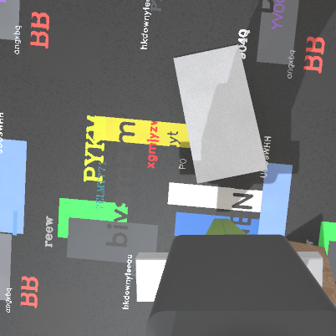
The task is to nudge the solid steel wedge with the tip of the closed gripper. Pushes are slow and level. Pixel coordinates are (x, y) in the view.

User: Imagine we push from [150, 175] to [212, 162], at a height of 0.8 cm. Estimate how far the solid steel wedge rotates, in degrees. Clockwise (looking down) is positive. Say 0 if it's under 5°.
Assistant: -17
